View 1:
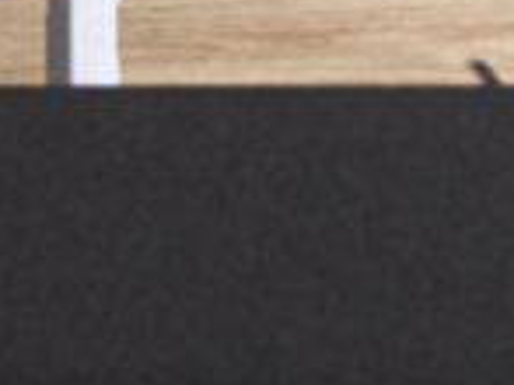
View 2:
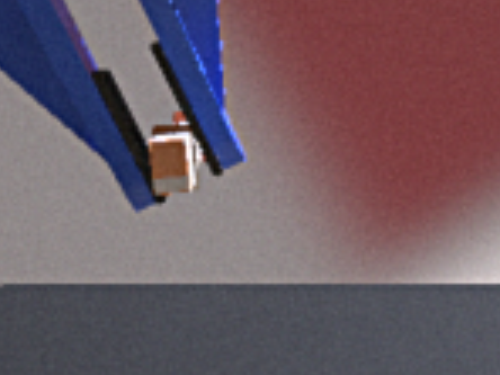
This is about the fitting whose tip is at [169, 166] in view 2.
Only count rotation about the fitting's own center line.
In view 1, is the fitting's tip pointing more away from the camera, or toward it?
Away
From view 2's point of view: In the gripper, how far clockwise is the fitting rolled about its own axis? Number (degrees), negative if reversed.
+20
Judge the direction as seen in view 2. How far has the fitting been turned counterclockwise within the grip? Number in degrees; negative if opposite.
-20
